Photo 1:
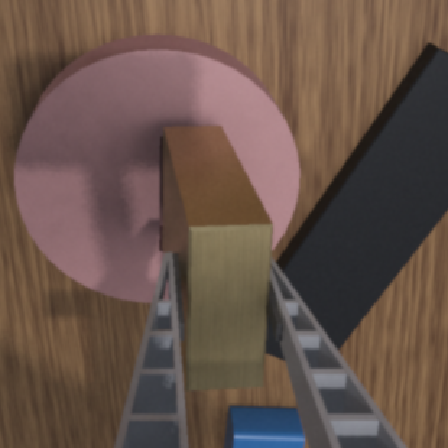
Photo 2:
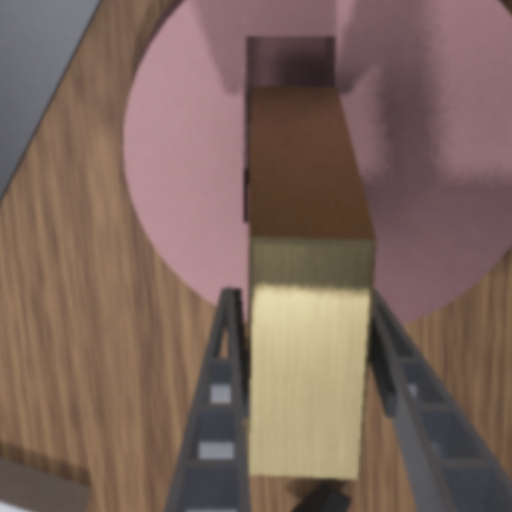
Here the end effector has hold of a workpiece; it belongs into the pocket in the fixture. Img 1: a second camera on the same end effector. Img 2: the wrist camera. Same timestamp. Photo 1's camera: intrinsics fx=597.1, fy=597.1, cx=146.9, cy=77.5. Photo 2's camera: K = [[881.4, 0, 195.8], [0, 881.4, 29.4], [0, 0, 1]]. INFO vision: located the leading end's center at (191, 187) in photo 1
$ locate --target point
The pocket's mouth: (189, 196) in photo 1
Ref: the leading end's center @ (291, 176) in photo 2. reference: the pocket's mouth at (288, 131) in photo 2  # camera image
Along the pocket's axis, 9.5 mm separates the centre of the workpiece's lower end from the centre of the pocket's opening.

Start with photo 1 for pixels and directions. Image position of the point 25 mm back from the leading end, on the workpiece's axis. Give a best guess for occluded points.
(200, 217)

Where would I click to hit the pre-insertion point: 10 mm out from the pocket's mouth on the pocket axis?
(190, 208)

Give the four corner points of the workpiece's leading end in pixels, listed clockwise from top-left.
(165, 128), (218, 126), (215, 242), (164, 244)

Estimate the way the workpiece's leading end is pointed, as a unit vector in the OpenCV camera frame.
[-0.06, -0.27, 0.96]

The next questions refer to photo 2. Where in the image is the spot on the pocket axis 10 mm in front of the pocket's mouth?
(292, 144)

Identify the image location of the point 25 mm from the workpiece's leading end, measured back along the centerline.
(295, 222)

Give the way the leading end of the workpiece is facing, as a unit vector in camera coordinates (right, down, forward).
[0.06, -0.29, 0.95]

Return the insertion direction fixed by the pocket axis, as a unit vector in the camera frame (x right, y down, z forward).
[0.00, -0.24, 0.97]

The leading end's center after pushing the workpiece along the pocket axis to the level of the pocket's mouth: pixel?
(287, 163)

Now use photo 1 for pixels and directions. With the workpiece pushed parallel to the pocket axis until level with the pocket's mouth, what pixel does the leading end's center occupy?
(189, 176)

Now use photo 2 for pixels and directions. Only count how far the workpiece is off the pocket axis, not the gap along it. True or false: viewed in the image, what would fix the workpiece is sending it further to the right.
True

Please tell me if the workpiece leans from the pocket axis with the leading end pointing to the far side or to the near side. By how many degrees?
2.4° to the near side

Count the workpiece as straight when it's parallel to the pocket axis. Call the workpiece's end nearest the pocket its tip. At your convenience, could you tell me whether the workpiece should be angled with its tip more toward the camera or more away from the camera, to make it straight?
Away

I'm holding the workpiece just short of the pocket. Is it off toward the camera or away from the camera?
It's off away from the camera.

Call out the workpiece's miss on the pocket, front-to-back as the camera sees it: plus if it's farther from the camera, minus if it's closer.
+9 mm

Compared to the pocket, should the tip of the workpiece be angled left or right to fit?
Left.

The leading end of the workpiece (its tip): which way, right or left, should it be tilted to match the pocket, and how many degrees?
Left, 4.4°
